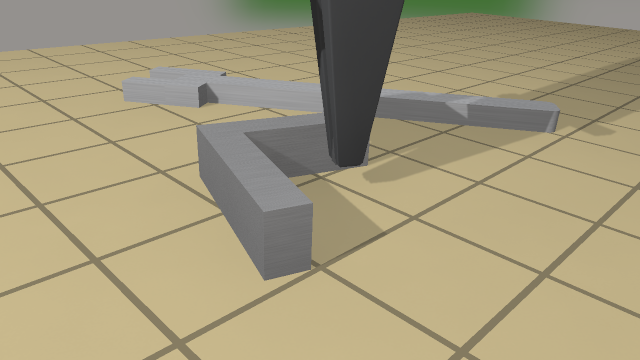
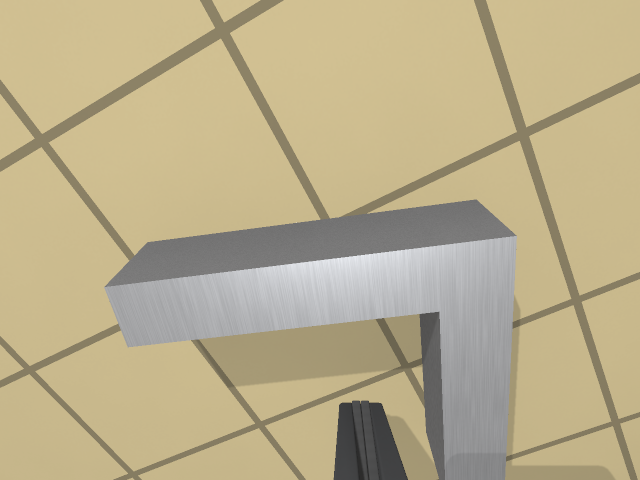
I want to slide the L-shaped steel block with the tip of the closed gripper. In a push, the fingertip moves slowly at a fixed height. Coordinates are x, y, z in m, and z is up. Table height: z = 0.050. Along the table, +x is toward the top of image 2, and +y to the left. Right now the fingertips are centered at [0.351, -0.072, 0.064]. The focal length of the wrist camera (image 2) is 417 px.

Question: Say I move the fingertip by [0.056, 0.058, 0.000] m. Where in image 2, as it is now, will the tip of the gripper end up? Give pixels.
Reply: [131, 240]

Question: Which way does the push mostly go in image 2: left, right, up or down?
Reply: left

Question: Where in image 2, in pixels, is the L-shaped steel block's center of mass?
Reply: [378, 319]

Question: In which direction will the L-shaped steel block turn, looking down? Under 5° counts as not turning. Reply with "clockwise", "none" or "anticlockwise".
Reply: clockwise

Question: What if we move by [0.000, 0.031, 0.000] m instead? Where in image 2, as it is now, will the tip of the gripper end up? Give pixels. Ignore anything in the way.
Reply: [253, 414]

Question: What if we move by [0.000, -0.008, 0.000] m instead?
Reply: [385, 414]

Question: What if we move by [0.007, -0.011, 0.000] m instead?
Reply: [399, 395]

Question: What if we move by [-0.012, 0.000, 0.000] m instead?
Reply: [358, 443]

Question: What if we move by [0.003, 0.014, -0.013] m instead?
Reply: [314, 375]
